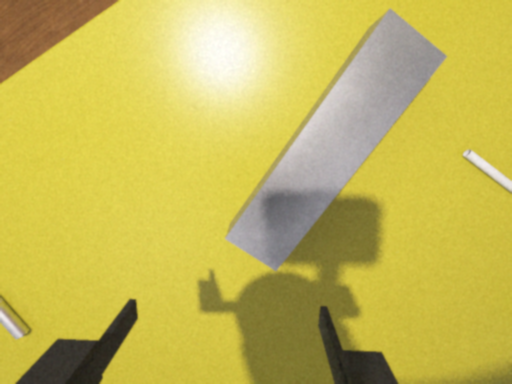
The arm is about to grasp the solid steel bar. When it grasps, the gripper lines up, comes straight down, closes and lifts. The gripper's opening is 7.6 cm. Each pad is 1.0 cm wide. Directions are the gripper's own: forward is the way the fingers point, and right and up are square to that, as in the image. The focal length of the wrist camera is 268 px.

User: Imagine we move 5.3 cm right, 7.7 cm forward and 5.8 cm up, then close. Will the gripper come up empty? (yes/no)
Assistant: yes

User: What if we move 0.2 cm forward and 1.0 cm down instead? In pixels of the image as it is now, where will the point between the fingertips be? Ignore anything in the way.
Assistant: (228, 329)

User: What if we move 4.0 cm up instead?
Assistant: (228, 223)

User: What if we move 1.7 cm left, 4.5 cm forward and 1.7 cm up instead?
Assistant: (207, 231)
